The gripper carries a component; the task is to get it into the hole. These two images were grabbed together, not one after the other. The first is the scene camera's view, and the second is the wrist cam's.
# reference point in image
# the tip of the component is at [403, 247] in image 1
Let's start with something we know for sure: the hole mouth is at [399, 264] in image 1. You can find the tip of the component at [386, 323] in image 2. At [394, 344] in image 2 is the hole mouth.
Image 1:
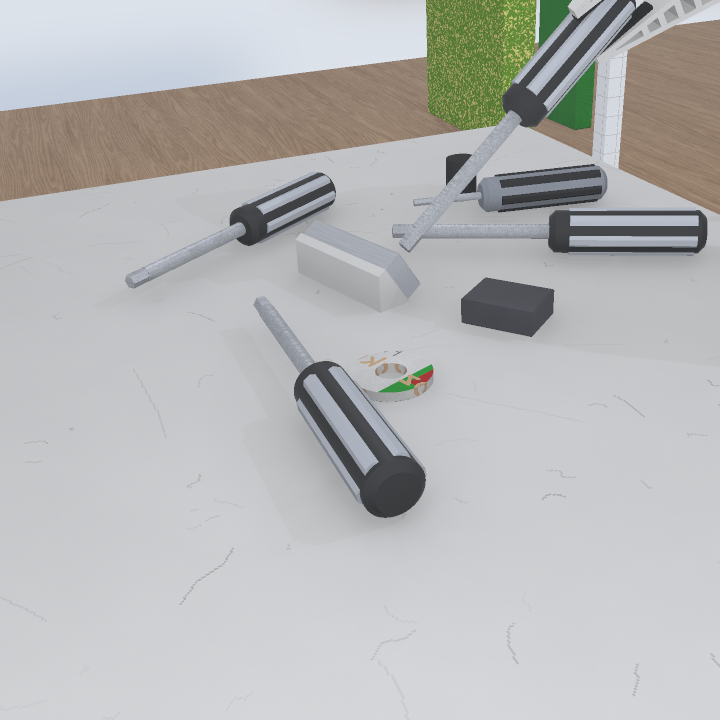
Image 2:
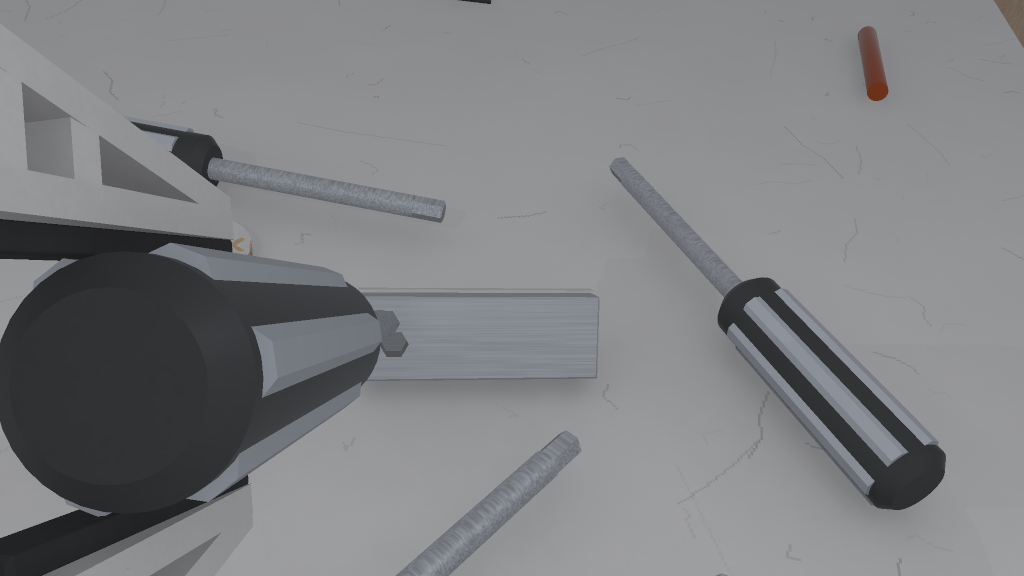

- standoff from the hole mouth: 6.1 mm

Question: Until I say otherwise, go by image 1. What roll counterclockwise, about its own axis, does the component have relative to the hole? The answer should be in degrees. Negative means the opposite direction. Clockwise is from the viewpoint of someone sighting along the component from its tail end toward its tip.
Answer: 1.5
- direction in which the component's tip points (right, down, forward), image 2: [-0.01, 0.00, 1.00]

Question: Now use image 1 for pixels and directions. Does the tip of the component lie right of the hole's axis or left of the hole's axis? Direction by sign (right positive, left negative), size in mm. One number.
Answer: -3.4

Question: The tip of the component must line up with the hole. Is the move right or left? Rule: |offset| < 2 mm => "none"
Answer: right
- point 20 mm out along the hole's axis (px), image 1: [424, 233]
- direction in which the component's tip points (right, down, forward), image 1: [-0.65, 0.76, 0.01]
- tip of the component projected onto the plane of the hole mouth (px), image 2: [385, 320]
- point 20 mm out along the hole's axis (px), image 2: [395, 358]
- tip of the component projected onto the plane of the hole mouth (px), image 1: [395, 257]

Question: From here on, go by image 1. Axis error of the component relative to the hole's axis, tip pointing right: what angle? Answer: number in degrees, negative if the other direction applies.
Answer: -0.6
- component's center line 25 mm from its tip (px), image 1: [438, 207]
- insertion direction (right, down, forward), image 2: [-0.15, -0.12, 0.98]

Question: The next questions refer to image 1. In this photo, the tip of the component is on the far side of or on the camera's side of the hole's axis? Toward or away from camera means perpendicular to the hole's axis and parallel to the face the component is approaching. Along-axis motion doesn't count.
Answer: camera's side

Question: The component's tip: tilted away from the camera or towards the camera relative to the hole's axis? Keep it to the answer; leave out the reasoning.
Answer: away

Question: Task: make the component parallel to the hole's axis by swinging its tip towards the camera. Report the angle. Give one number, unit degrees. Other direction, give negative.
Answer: 10.6

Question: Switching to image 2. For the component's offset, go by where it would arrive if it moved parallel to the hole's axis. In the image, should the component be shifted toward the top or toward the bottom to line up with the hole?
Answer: Toward the bottom

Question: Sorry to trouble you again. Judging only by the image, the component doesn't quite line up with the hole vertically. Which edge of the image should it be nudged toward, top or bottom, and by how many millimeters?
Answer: Bottom, 6.6 mm
